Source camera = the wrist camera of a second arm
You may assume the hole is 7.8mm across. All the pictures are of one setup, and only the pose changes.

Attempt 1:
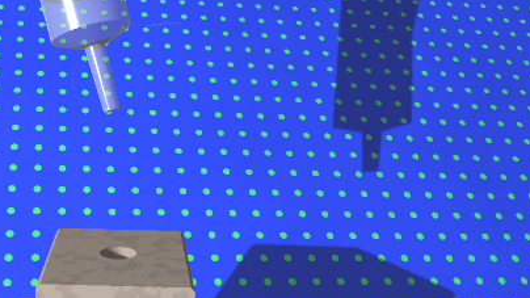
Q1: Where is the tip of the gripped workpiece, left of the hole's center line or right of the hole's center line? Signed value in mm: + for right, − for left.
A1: -2.0

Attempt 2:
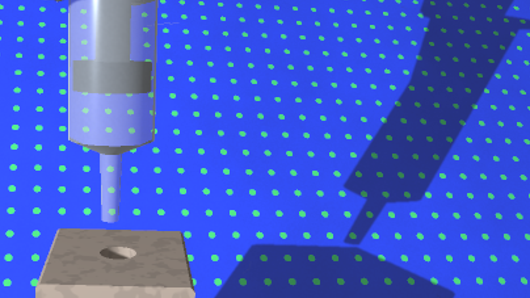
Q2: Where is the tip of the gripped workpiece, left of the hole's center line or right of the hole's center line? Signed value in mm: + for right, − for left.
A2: -1.8

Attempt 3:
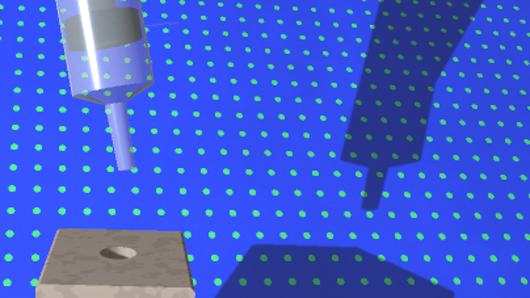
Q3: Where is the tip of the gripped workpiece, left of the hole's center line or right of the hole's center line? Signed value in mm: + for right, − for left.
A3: 1.5

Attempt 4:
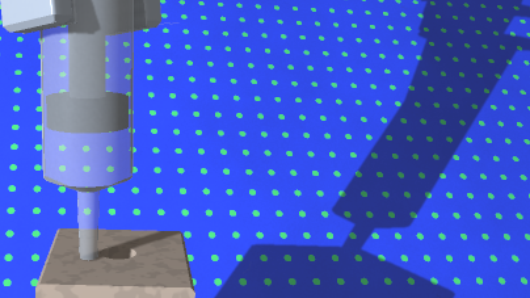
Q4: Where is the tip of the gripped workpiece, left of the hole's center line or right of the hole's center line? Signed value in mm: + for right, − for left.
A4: -6.2

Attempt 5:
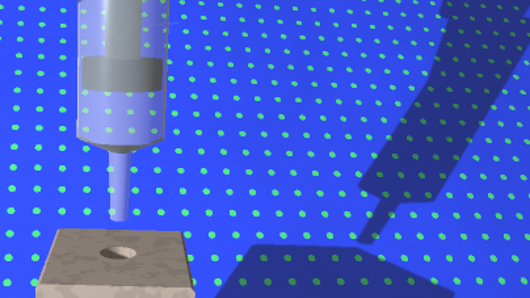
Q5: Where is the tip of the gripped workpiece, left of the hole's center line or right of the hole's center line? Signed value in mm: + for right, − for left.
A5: 0.0

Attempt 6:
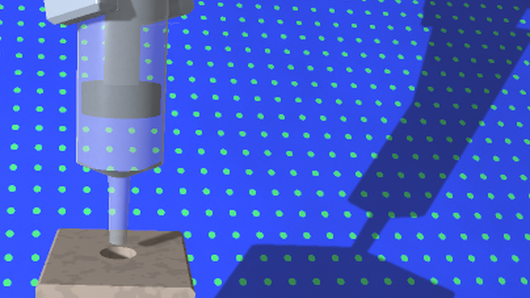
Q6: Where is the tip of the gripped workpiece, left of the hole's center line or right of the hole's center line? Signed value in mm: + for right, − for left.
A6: -0.1

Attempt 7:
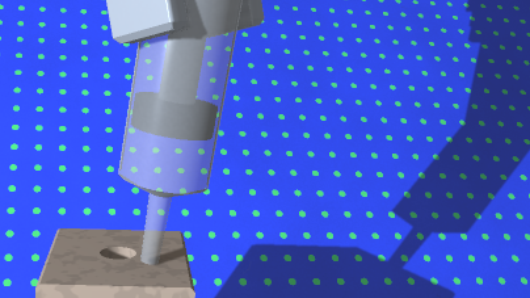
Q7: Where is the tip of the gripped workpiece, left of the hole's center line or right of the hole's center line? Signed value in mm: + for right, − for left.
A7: 6.6

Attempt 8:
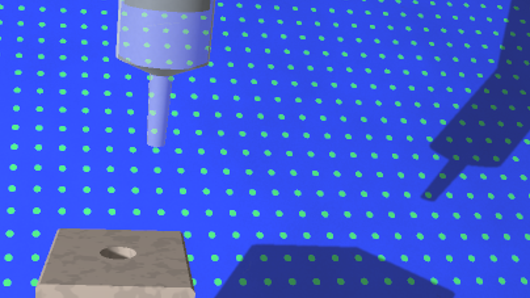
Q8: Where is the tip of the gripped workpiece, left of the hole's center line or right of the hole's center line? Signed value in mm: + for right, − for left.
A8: 7.2
